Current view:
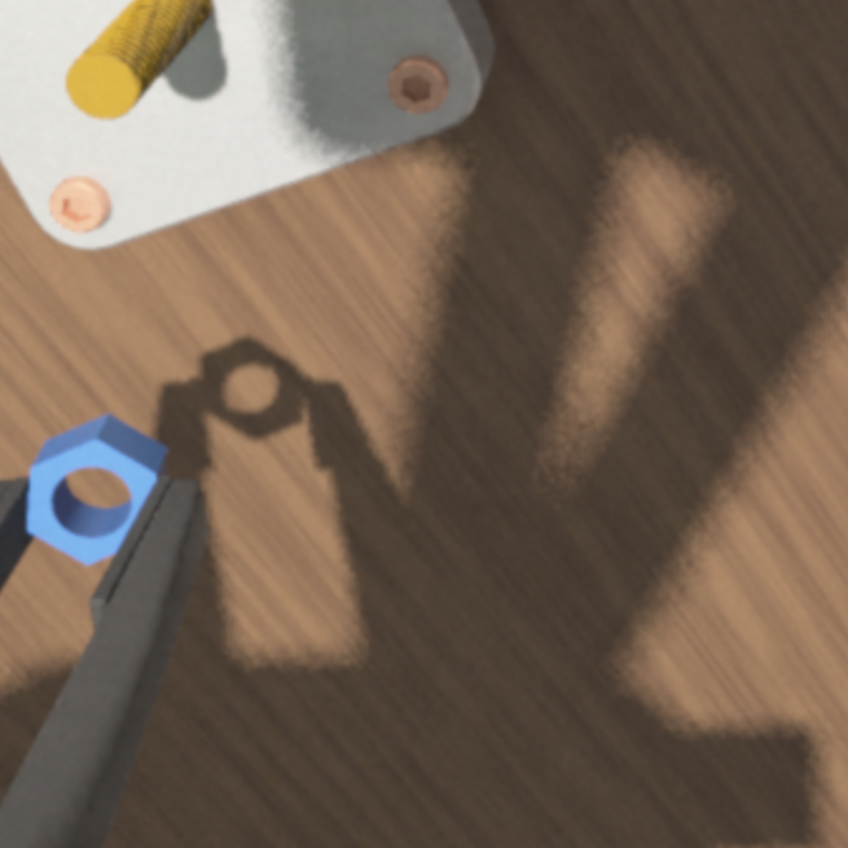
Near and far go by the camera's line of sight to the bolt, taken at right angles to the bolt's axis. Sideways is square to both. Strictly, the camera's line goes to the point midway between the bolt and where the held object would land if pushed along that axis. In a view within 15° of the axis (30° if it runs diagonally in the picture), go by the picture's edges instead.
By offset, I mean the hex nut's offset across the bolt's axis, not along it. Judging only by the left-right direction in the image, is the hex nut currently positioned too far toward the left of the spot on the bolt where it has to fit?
No
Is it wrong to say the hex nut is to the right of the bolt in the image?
No
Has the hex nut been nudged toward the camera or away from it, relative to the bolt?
Away from it
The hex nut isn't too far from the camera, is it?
Yes, it is.
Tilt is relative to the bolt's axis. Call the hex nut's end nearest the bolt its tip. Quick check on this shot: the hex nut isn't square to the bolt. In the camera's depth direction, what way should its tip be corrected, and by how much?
Toward the camera, 12°
